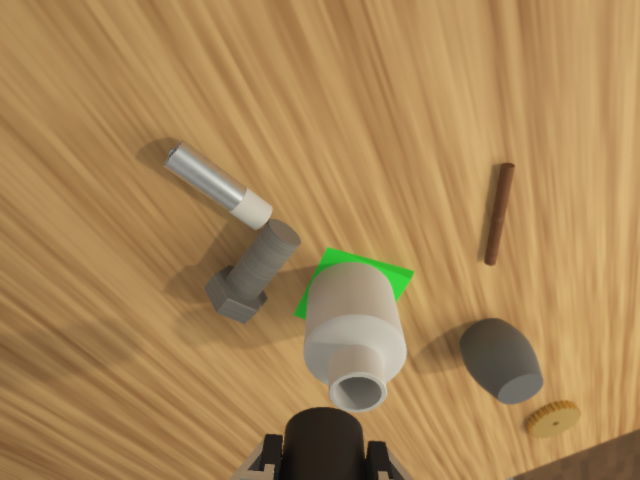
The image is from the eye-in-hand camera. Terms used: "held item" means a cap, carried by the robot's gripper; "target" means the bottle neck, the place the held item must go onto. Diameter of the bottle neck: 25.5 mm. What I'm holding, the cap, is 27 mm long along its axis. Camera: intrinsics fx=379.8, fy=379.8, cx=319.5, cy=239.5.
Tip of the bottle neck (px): [357, 393]
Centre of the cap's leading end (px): [323, 432]
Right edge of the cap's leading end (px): [362, 432]
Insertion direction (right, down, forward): [0.02, -0.48, 0.88]
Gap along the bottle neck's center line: 19.3 mm
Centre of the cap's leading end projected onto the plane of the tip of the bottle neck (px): [324, 391]
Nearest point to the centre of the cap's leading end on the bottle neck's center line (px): [360, 434]
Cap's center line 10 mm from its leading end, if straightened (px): [323, 457]
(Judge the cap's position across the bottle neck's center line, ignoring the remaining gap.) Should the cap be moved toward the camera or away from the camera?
away from the camera
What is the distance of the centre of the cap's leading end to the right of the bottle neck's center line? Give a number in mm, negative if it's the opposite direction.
-14.3
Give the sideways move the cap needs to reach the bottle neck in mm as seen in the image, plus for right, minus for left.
+14.3 mm
